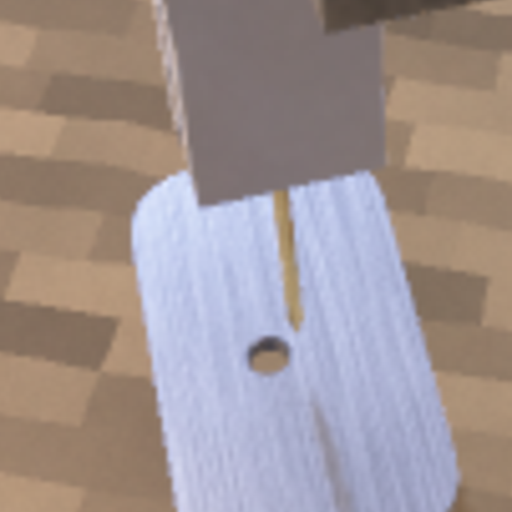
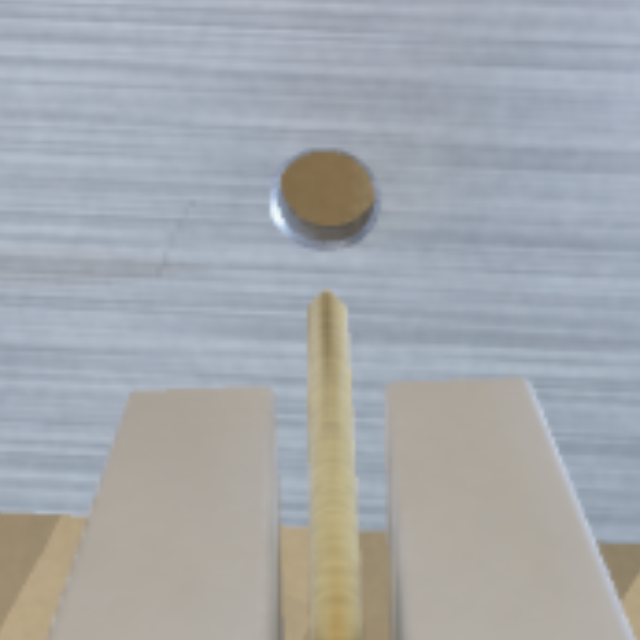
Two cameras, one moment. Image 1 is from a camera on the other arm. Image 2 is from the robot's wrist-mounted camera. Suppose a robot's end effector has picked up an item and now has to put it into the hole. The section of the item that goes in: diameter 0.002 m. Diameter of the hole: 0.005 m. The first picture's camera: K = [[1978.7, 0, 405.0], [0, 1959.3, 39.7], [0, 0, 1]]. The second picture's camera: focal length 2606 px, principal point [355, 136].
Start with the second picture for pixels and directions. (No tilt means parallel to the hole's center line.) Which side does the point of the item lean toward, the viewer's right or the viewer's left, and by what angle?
The viewer's left, 4.7°
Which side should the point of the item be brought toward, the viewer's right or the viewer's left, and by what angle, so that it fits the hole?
The viewer's right, 4.7°
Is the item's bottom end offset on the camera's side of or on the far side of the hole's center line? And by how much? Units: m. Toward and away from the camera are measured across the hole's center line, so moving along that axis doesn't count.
0.004 m to the far side
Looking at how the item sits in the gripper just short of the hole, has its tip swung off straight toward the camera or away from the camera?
Its tip has swung 2.0° away from the camera.
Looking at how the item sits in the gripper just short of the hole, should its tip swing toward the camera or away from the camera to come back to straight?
Its tip should swing 2.0° toward the camera.
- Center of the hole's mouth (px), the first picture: [268, 355]
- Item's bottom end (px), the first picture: [297, 333]
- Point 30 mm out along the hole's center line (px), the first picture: [254, 200]
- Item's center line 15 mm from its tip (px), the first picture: [287, 250]
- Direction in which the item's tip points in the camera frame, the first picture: [0.04, 0.74, 0.68]
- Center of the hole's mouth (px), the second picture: [325, 199]
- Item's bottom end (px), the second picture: [326, 291]
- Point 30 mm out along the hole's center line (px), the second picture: [267, 478]
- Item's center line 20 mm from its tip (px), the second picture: [331, 471]
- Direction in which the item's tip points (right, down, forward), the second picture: [-0.02, -0.32, 0.95]
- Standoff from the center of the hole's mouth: 0.003 m
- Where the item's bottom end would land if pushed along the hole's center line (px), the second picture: [330, 267]
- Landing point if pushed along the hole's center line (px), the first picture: [298, 347]
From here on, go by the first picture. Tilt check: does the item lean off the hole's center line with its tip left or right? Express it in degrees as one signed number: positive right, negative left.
1.7
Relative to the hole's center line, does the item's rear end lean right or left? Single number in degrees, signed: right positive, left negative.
-1.7
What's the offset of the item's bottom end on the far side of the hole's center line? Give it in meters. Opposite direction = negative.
0.001
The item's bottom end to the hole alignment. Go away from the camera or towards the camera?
Towards
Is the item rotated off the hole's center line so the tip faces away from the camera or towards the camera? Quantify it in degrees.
4.8 degrees towards
